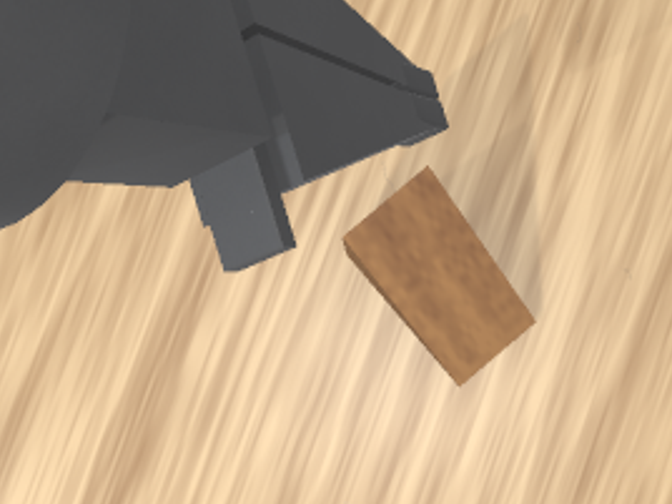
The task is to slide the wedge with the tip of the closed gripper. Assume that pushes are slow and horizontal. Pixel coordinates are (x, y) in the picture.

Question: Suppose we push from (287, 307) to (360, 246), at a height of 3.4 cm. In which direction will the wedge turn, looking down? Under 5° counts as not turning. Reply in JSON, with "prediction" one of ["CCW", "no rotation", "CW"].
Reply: {"prediction": "CW"}
